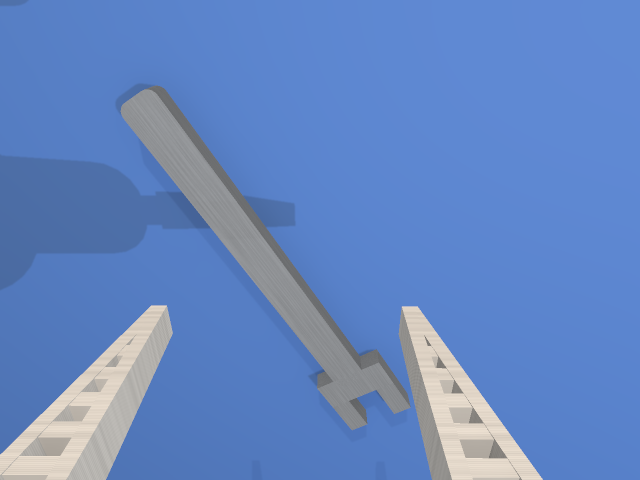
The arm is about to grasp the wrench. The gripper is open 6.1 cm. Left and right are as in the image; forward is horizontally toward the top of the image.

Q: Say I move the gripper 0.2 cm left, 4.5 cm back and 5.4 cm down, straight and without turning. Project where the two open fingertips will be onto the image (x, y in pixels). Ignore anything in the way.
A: (224, 322) and (366, 322)

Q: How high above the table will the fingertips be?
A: 1.0 cm

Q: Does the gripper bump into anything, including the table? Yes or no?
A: No
